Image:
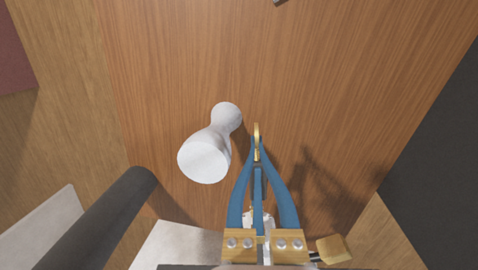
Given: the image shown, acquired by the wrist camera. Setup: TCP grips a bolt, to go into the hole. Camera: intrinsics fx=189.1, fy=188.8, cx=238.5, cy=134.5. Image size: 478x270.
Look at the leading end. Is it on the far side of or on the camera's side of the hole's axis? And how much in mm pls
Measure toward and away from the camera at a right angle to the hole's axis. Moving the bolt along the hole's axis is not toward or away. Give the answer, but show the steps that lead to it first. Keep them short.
Leading end at (256, 159), hole at (256, 159)
Gap along the axis ≈ 8.2 mm
Pushed straight in, it lands at (256, 164)
Its miss has a component of 5.6 px towards the camera
Scale that way ≈ 0.61 px/mm
Offset = 5.6 / 0.61 = 9.2 mm
Answer: camera's side, 9.2 mm
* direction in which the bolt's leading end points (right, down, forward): [0.05, 0.83, 0.56]
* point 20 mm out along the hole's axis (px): (256, 144)
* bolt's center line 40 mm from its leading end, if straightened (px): (256, 126)
